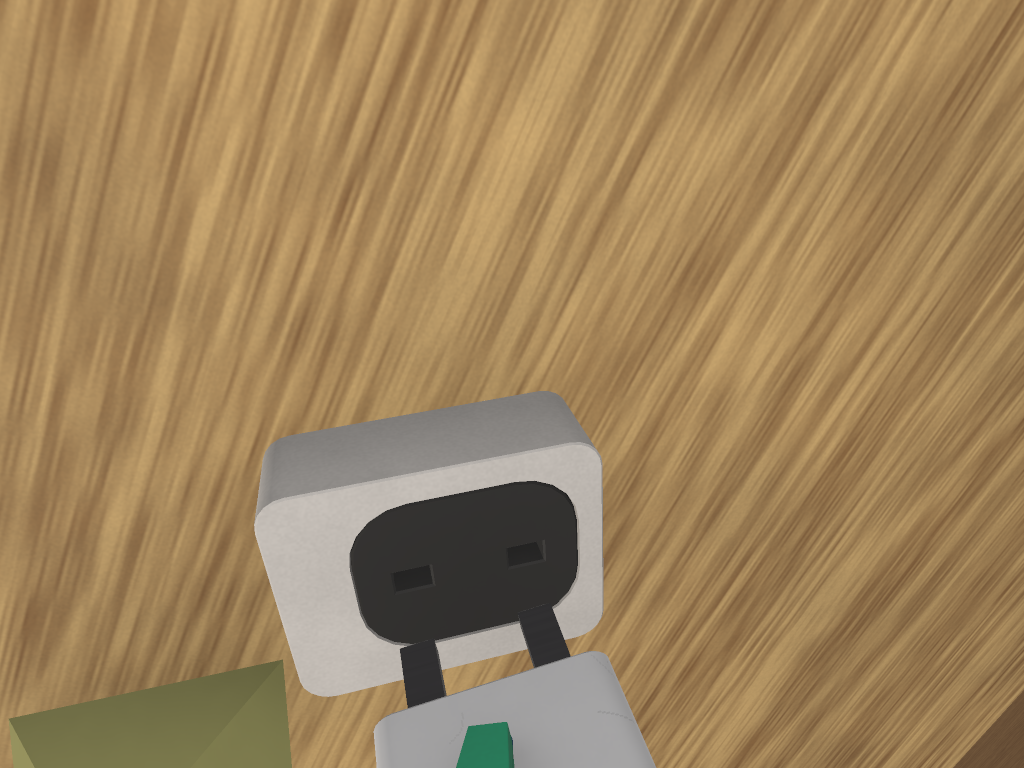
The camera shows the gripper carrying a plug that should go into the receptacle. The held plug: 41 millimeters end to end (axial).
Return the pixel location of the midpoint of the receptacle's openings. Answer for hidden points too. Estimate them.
(470, 567)
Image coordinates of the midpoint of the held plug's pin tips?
(477, 630)
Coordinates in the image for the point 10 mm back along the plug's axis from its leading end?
(489, 676)
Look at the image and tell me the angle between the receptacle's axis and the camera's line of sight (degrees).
42
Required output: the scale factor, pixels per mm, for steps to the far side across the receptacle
4.0
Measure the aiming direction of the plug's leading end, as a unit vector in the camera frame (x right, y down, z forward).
[-0.24, -0.50, 0.83]
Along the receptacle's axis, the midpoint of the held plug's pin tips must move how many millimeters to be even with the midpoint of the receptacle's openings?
9 mm
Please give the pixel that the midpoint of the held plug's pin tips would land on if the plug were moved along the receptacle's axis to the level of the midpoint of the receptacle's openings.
(467, 594)
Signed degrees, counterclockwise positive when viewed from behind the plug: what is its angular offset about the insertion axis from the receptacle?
+6
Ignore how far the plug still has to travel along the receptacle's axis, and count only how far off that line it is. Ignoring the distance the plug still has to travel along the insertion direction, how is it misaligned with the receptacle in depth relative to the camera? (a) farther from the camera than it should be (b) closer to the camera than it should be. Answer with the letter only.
a
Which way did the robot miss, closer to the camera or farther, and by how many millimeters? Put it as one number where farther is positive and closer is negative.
+7 mm
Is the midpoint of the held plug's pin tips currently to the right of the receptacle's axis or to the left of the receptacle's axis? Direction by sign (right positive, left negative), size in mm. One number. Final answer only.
-2
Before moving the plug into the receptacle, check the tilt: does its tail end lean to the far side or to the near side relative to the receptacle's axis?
Far side
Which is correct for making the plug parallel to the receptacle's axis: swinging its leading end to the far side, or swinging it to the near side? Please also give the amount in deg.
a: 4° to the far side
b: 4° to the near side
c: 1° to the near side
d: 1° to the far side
a
